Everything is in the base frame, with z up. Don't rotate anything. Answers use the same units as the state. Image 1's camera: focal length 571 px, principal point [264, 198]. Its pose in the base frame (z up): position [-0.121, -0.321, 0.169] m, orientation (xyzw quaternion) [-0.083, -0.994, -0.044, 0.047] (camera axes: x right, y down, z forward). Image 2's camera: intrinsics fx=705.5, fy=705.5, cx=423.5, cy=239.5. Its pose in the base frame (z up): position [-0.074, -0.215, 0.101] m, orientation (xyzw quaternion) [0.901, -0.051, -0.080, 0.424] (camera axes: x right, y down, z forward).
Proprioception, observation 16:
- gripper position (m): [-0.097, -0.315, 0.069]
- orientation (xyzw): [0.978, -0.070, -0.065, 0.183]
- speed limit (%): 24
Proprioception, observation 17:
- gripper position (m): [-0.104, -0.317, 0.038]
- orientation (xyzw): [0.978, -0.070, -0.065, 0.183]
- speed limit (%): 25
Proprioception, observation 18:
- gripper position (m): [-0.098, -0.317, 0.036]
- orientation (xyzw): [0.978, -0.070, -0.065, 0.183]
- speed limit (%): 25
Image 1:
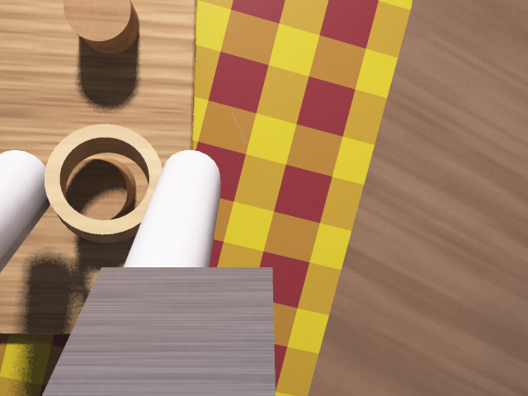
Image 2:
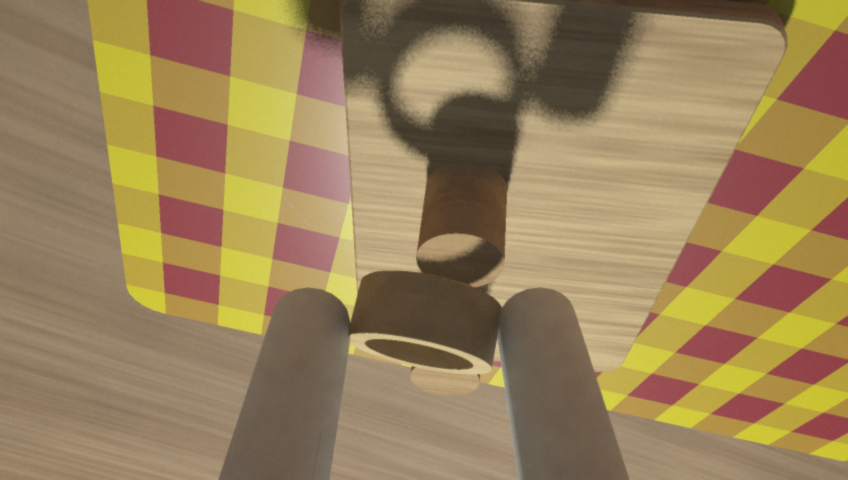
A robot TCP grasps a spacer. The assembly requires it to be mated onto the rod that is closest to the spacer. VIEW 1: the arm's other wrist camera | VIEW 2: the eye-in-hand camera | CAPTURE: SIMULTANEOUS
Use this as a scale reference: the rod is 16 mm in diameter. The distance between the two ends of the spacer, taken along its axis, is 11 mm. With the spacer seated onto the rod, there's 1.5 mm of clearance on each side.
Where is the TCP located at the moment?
[-0.098, -0.317, 0.036]
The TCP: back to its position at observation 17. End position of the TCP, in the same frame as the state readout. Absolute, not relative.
[-0.104, -0.317, 0.038]
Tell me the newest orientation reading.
[0.978, -0.070, -0.065, 0.183]
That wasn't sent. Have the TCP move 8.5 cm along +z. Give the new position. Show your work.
Now at [-0.098, -0.317, 0.036]
Move by [0.000, 0.000, 0.085]
x: -0.098 + 0.000 = -0.098
y: -0.317 + 0.000 = -0.317
z: 0.036 + 0.085 = 0.121
Answer: [-0.098, -0.317, 0.121]
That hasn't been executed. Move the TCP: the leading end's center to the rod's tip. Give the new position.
[-0.093, -0.317, 0.029]
